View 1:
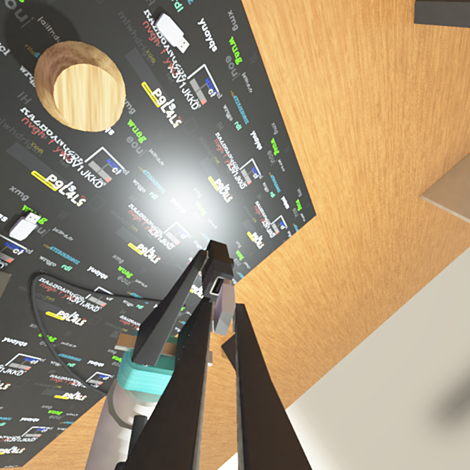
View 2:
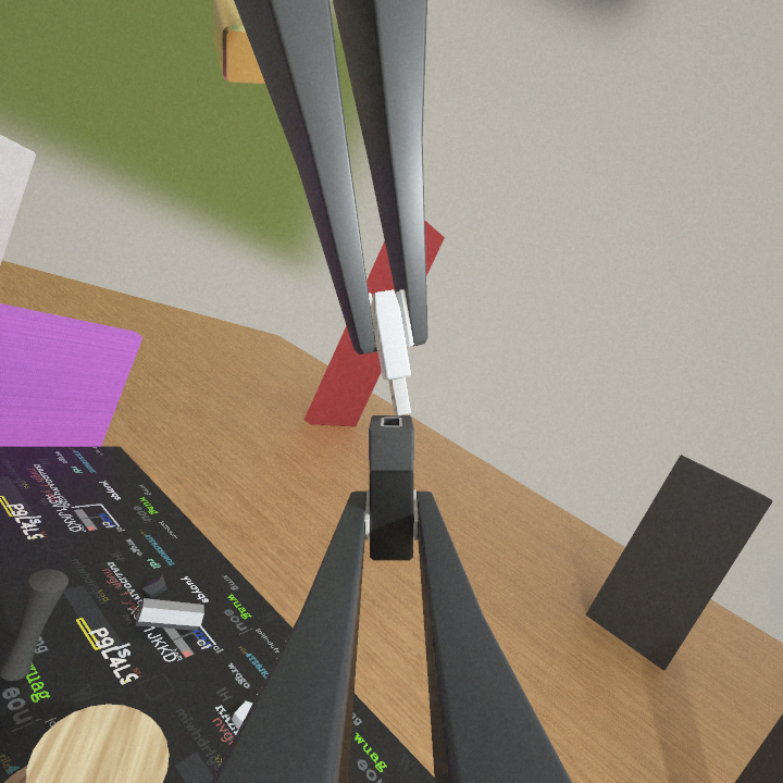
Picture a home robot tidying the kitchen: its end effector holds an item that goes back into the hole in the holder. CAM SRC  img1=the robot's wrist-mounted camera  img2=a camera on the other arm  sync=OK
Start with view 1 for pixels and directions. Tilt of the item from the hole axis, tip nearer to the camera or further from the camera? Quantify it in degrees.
9° further

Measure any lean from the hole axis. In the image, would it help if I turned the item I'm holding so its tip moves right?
No

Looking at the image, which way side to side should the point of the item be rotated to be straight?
Left

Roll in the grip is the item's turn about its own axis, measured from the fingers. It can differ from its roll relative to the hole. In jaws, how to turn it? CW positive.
-15°

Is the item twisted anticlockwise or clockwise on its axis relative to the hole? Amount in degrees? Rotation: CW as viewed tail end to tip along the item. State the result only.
6° anticlockwise

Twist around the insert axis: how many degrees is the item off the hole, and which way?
6°, counterclockwise

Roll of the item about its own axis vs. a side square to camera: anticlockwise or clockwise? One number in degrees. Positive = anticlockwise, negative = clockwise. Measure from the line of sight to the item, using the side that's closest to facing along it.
-15
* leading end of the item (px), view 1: (225, 287)
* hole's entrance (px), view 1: (218, 286)
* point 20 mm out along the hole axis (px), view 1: (221, 306)
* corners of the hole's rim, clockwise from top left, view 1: (218, 277), (225, 279), (218, 294), (211, 292)
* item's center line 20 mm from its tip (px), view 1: (224, 303)
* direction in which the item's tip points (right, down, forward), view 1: [-0.02, -0.31, 0.95]
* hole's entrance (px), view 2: (391, 421)
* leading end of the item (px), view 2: (402, 413)
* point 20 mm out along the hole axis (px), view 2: (391, 360)
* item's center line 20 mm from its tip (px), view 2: (392, 353)
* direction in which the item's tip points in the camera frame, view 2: [0.17, 0.98, 0.05]
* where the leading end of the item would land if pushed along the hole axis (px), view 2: (402, 420)
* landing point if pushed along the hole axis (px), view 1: (224, 284)

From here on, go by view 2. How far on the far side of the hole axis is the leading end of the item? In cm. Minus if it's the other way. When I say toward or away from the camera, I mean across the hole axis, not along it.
+0.22

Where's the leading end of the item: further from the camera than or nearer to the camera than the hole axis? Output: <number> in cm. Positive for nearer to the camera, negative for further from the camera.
-0.22
